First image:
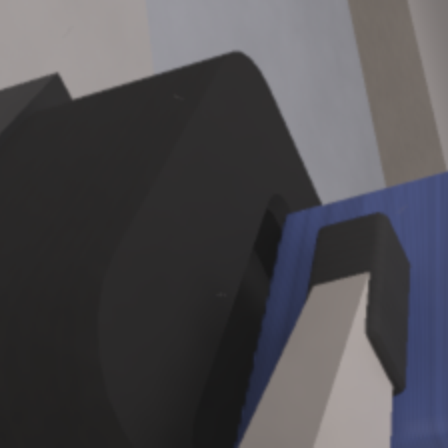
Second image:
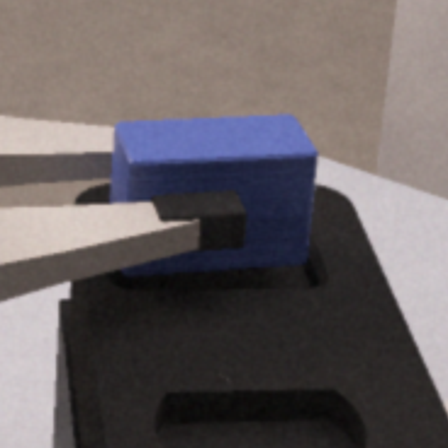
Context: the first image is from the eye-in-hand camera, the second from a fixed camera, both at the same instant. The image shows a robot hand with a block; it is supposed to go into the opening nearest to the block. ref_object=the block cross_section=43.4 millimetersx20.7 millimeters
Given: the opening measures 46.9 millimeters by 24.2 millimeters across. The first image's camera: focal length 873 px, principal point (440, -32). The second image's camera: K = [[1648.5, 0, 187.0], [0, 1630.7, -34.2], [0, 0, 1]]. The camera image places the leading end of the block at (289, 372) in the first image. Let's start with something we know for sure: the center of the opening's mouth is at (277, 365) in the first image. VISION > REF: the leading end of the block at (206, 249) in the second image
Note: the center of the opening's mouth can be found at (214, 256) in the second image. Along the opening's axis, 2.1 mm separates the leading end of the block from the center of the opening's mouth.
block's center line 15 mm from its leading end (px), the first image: (391, 347)
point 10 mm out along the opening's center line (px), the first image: (344, 349)
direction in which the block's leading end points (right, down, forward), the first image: [-0.95, 0.29, 0.13]
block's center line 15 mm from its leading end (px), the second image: (211, 192)
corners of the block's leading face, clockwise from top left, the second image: (109, 233), (281, 223), (305, 265), (125, 276)
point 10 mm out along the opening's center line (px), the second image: (217, 219)
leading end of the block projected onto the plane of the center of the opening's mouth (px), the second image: (205, 257)
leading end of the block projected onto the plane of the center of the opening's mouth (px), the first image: (275, 376)
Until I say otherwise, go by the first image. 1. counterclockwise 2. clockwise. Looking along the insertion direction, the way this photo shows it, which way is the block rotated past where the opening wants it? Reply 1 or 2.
1
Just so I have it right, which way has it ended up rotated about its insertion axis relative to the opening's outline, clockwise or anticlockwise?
Anticlockwise
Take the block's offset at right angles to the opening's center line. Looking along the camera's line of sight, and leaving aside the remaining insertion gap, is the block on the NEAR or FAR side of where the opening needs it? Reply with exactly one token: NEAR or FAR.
NEAR
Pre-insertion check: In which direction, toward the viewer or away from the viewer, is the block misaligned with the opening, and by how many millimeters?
Toward the viewer, 1.5 mm
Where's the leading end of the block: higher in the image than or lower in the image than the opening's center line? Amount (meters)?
0.0013 m lower
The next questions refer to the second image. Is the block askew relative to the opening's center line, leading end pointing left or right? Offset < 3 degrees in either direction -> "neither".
neither
